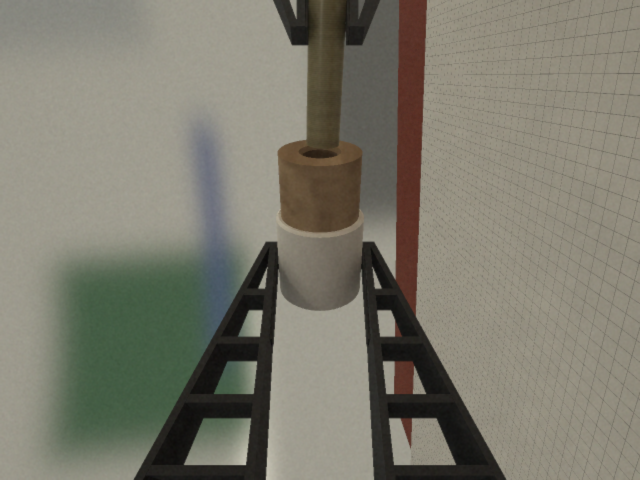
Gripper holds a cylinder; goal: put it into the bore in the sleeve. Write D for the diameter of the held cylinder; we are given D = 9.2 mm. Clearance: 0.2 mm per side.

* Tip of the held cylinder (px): [322, 144]
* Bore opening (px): [319, 151]
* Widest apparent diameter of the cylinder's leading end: 33 px
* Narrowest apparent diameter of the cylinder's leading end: 9 px
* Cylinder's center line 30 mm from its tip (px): [326, 21]
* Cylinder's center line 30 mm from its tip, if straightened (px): [323, 21]
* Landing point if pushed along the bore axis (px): [322, 148]
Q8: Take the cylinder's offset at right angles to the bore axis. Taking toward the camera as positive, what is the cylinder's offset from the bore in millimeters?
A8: -2.5 mm
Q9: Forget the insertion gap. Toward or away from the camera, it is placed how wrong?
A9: Too far away from the camera
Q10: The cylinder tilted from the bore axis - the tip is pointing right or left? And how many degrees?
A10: Left, 2°
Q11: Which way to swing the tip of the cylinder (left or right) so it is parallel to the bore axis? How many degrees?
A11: Right, 2°
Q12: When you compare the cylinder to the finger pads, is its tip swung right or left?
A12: Left
